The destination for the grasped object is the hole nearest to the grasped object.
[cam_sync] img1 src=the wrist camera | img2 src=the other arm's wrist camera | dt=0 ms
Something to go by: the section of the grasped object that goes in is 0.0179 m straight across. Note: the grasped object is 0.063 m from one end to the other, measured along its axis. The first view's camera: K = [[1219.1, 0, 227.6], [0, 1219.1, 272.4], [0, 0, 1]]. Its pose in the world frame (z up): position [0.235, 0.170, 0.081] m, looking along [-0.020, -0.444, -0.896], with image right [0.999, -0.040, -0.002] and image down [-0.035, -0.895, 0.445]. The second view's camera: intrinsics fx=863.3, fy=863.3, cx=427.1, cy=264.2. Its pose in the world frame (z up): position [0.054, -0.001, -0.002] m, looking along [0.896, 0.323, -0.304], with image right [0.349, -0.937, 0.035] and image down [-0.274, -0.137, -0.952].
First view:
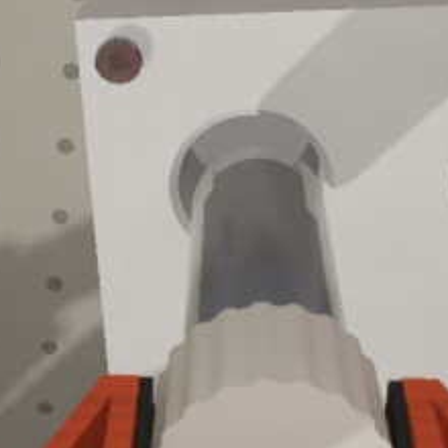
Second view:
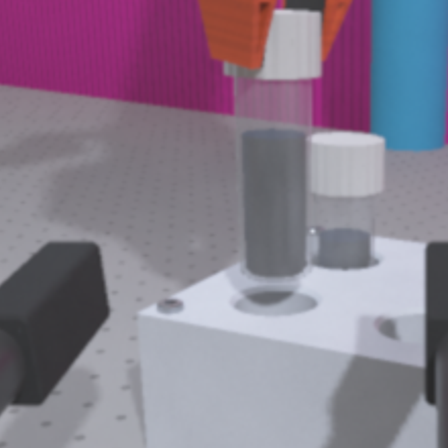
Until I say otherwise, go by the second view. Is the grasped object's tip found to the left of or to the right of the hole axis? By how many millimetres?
0.2 mm right
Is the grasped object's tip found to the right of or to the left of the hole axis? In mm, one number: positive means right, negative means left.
0.2
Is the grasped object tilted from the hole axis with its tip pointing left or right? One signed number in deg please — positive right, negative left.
-0.1
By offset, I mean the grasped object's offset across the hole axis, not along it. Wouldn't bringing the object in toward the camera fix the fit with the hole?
Yes
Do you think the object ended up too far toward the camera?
No
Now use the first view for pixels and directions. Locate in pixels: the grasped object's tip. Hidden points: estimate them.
x=258, y=205
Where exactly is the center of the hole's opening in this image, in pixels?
x=251, y=187
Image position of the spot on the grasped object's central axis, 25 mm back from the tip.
x=262, y=290
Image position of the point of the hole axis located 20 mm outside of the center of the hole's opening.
x=253, y=248
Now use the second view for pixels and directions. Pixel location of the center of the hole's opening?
x=276, y=299
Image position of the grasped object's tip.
x=276, y=272
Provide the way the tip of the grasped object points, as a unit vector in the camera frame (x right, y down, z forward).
[-0.04, 0.95, 0.30]
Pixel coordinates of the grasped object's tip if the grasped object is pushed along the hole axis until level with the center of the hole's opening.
x=277, y=298
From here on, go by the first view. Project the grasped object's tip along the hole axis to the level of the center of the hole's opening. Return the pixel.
x=257, y=186
